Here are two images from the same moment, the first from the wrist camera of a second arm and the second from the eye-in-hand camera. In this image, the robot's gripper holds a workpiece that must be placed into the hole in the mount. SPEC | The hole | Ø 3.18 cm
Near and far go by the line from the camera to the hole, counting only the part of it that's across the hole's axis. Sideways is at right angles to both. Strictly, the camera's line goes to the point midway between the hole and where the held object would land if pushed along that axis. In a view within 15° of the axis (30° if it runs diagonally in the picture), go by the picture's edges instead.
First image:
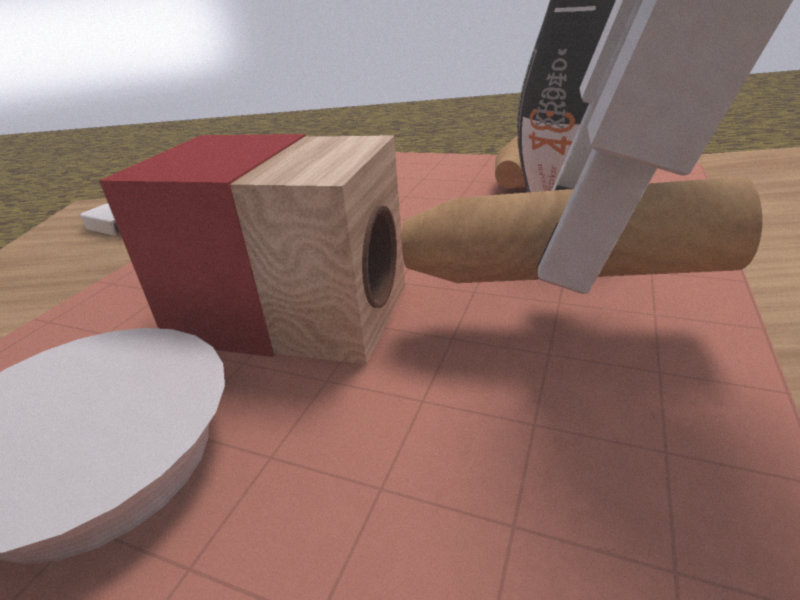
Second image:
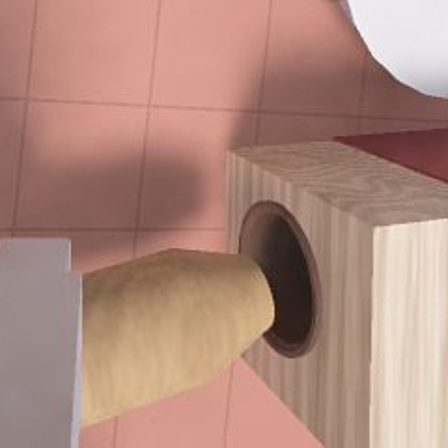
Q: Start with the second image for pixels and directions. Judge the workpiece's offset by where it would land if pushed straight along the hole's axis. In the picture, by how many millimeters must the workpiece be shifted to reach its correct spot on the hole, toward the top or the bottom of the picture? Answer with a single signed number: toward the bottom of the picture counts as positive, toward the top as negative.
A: -2.5 mm
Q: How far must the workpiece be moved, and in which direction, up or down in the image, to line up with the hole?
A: 2.5 mm up
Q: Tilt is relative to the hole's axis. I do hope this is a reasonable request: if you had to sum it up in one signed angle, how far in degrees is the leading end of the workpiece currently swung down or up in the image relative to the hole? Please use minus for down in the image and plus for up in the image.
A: +8.4°
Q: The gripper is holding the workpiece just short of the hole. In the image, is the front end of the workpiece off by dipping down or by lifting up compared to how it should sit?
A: up
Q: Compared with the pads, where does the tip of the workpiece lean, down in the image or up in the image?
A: Up
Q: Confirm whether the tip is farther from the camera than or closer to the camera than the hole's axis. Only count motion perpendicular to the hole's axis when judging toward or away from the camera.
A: Closer
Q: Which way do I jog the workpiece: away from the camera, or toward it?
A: away
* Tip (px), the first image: (405, 244)
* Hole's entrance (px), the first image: (383, 257)
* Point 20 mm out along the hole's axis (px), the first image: (436, 260)
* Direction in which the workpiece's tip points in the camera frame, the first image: [-0.98, 0.04, 0.18]
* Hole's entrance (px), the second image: (273, 277)
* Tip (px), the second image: (253, 290)
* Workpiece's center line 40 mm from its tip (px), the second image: (100, 341)
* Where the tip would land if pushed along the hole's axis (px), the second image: (286, 286)
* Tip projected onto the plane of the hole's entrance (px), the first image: (381, 243)
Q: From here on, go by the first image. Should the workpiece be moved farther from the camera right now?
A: Yes
